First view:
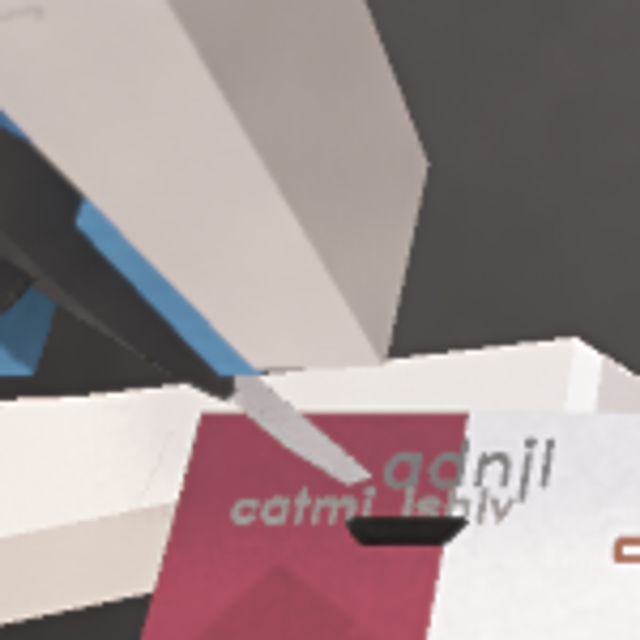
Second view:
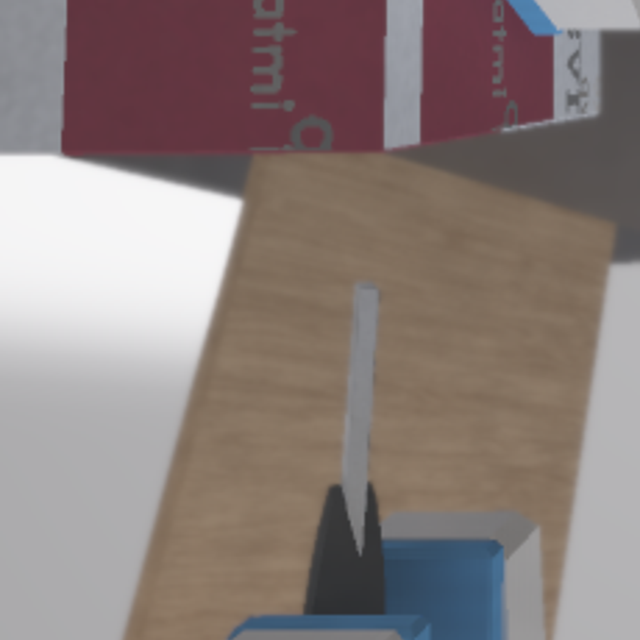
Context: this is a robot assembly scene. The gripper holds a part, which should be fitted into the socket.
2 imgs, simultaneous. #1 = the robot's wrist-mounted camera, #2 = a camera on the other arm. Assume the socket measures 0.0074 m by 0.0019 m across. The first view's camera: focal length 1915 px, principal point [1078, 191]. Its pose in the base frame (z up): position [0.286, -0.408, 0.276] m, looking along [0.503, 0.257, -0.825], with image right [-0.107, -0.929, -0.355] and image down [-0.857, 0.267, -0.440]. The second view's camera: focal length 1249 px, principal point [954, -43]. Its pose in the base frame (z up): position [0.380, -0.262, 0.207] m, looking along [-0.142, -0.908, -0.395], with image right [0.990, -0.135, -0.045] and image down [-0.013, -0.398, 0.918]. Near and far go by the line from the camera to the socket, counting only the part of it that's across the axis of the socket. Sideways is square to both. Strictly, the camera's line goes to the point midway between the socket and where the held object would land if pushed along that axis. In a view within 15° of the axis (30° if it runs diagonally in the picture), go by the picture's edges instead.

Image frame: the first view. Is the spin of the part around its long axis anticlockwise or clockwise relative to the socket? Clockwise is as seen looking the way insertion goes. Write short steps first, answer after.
Across its tip, its midline runs from [317, 466] to [330, 450]
Matched to the socket, that would run from [322, 467] to [326, 449]
So it's rolled about 30° clockwise
=> Clockwise
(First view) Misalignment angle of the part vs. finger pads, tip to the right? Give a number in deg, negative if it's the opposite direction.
5
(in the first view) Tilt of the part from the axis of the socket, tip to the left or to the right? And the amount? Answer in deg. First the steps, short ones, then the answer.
Tip at [324, 458]
20 mm back along its center line: [128, 292]
If it were straight, that would be at [168, 291]
The difference has a component of 40.1 px to the left
At about 21.27 px/mm, that's 40.1 / 21.27 = 1.9 mm
Its rear end leans asin(1.9 / 20) = 5° that way, so its tip points to the right
=> Right, 5 degrees
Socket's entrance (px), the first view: [405, 531]
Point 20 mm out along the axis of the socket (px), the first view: [276, 390]
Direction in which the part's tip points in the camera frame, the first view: [0.12, 0.51, 0.85]
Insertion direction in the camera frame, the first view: [0.02, 0.51, 0.86]
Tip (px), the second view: [366, 285]
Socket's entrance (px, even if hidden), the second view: [371, 135]
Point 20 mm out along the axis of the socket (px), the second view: [364, 447]
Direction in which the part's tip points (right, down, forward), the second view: [-0.01, -0.99, 0.16]
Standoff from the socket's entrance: 9.4 mm
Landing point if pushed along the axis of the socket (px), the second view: [370, 136]
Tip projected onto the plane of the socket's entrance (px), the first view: [381, 520]
